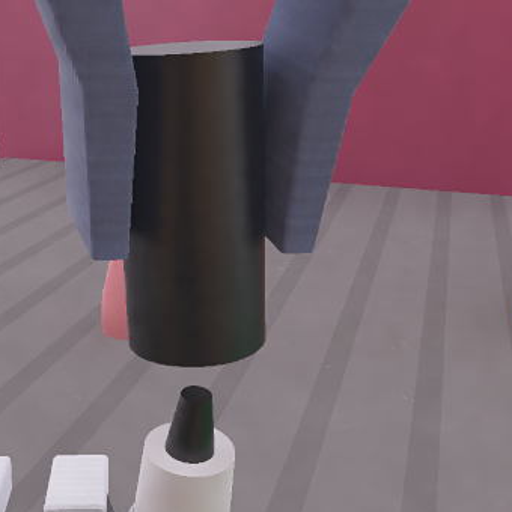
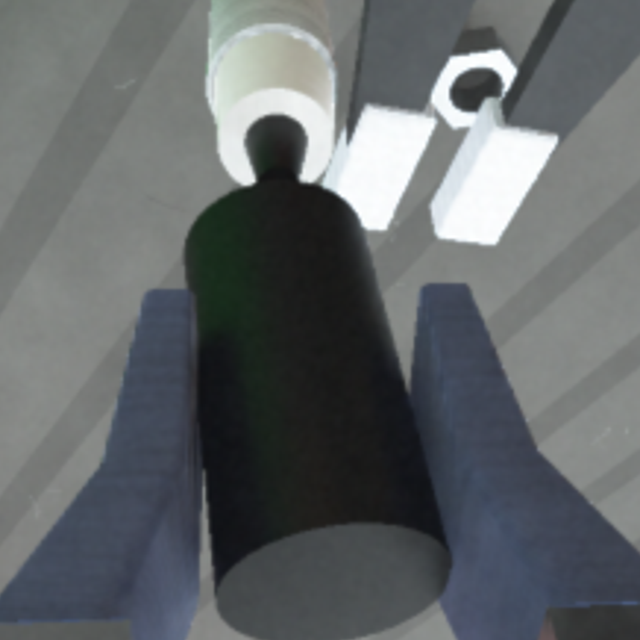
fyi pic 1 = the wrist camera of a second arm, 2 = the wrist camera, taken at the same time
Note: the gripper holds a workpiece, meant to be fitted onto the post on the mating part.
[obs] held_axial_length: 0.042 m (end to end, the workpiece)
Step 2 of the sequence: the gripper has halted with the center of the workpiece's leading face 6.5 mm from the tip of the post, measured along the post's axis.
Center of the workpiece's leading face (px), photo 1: (196, 341)
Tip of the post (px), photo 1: (196, 394)
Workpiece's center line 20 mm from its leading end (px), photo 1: (191, 211)
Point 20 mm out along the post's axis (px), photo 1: (212, 274)
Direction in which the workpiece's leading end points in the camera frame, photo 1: [0.06, 0.92, 0.37]
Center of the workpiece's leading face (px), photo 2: (274, 249)
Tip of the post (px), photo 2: (278, 184)
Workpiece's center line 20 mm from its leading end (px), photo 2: (299, 387)
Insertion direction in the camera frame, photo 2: [-0.04, -0.61, 0.79]
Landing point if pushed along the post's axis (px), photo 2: (273, 218)
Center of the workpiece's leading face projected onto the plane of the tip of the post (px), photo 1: (192, 377)
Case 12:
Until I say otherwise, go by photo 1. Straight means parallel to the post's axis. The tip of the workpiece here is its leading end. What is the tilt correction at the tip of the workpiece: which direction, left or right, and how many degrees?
Left, 9°
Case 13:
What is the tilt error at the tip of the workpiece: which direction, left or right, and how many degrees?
Right, 9°
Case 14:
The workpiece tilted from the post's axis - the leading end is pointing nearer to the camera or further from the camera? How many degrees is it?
Nearer, 8°
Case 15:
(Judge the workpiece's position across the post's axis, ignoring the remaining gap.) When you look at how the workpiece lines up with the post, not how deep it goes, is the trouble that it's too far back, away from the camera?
Yes
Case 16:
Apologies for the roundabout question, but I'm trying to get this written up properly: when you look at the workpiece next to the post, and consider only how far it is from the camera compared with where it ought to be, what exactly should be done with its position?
Move it closer to the camera
